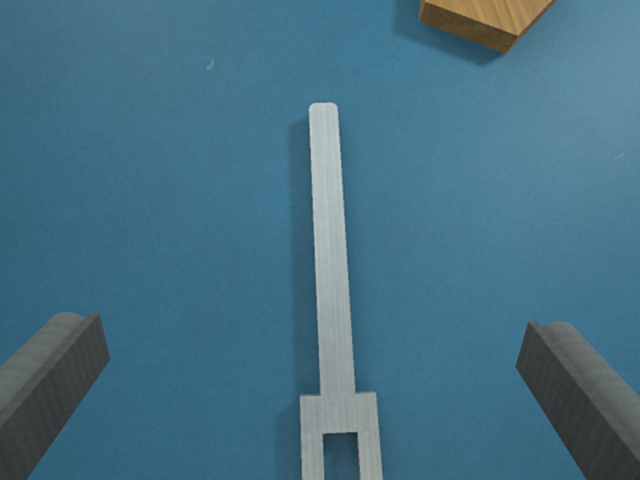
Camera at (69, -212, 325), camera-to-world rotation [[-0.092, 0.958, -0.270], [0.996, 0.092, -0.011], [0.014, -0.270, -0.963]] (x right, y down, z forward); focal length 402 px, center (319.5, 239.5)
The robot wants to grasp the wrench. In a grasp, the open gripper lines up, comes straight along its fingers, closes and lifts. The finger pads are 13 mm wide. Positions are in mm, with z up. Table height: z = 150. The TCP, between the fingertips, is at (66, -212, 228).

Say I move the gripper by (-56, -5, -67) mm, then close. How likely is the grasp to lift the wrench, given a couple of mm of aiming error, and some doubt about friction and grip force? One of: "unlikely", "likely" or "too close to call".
too close to call

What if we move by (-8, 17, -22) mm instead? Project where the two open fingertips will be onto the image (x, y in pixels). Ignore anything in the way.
(207, 316) and (539, 323)
